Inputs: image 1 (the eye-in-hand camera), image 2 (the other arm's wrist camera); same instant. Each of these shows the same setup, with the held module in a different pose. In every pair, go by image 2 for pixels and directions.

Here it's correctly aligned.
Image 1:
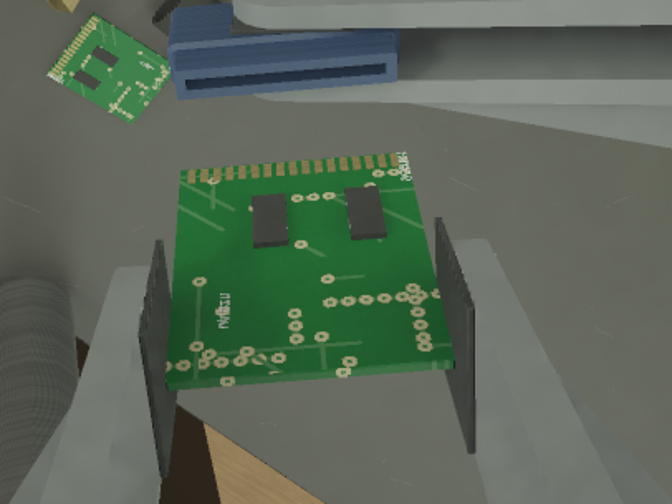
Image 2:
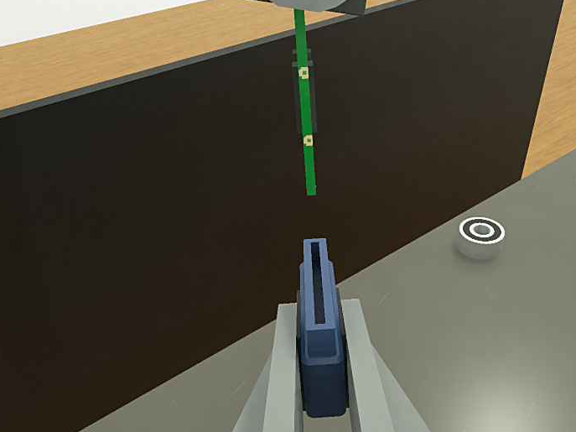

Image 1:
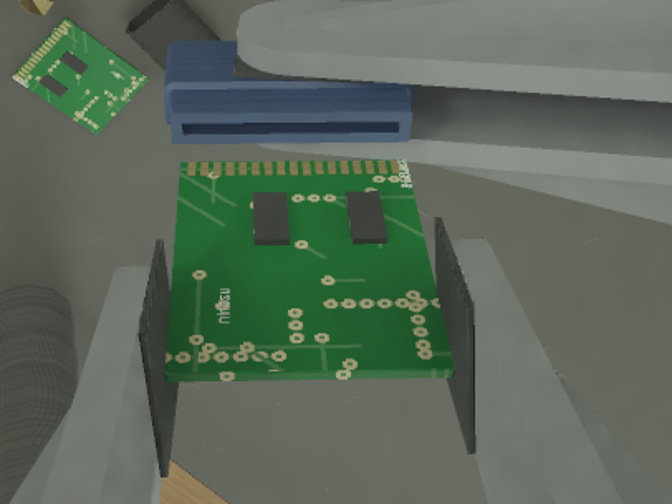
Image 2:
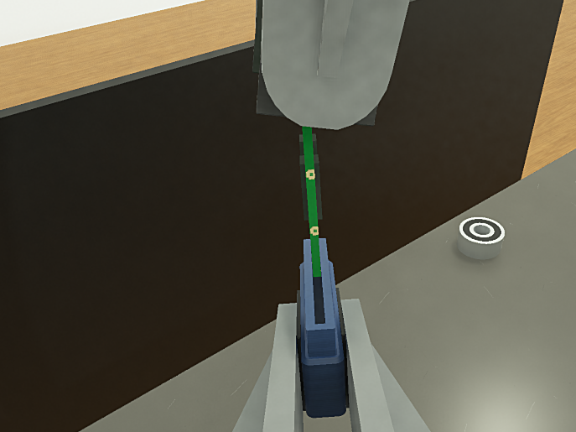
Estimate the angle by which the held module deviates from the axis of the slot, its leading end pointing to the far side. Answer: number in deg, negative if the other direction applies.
0

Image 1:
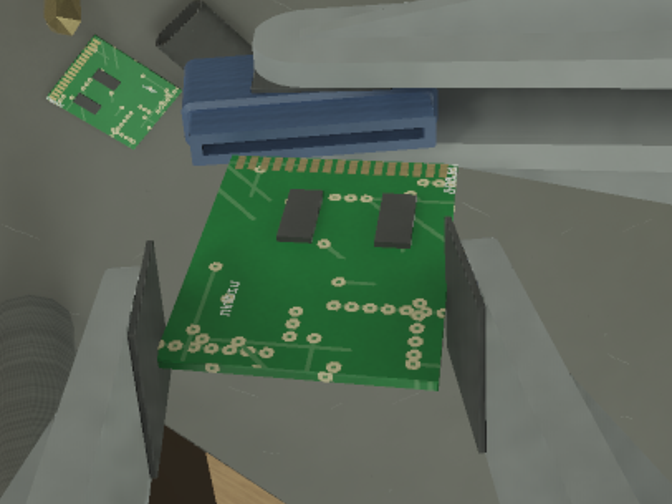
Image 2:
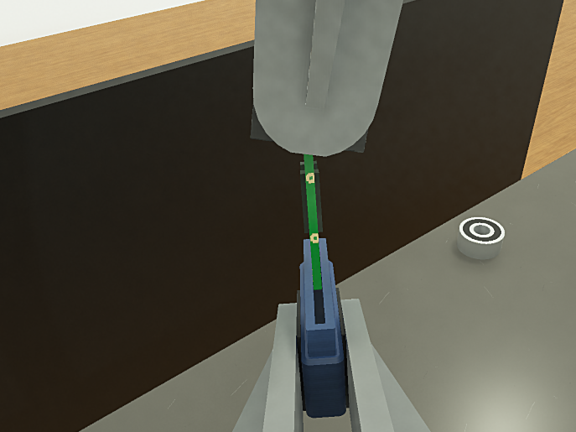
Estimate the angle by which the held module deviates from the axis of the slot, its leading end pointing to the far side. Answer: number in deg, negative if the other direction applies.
-12

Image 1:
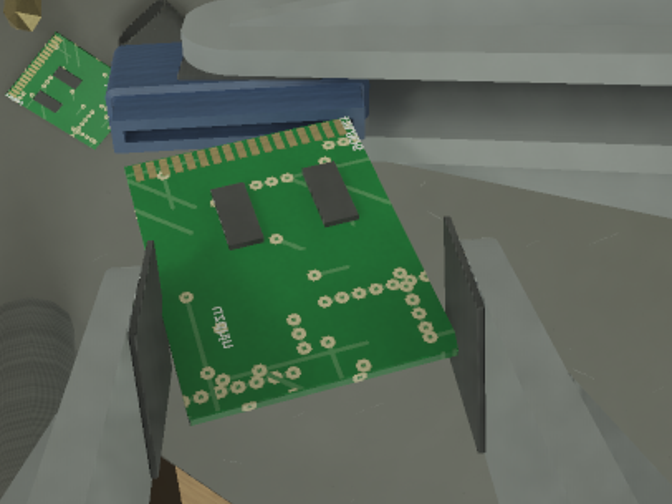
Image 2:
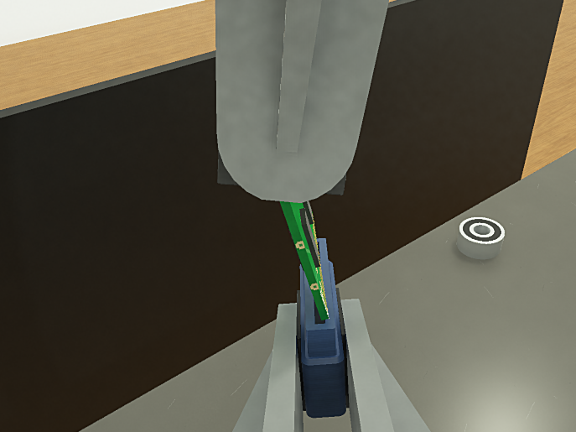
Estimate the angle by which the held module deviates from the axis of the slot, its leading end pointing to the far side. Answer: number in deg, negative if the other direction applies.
13

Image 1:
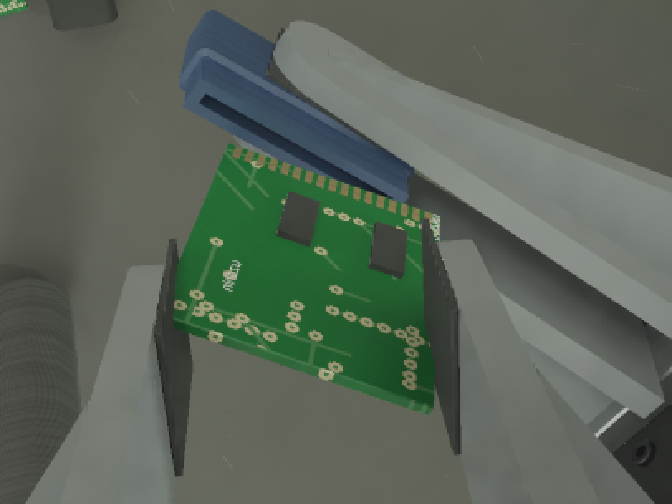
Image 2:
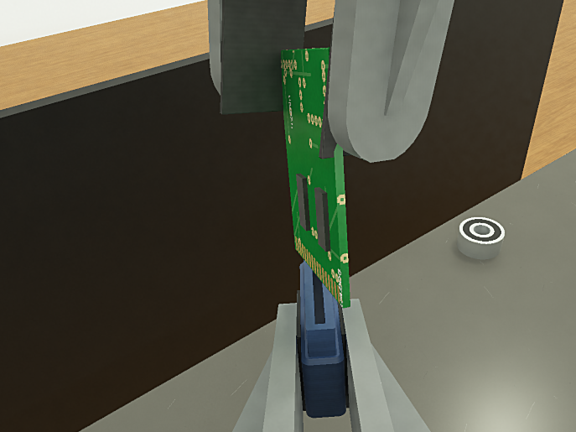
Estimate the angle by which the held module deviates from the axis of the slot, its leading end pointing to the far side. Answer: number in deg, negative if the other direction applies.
-8

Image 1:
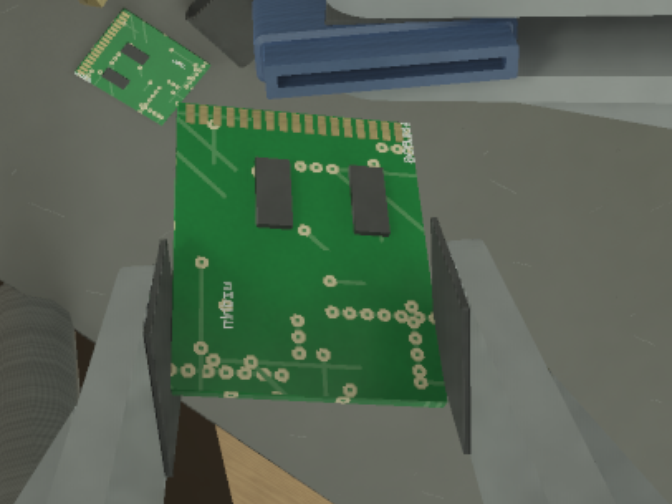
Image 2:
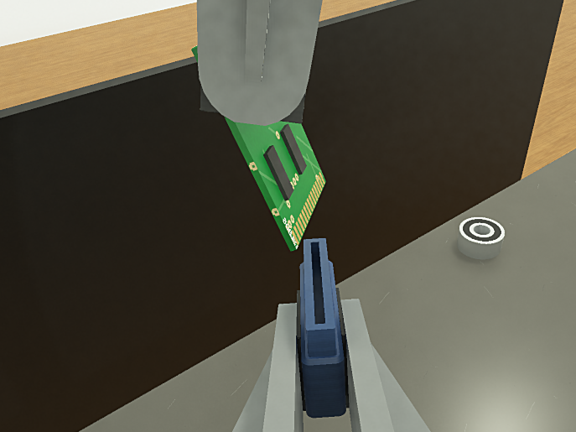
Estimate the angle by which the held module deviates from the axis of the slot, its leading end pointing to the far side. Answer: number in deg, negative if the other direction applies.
-1
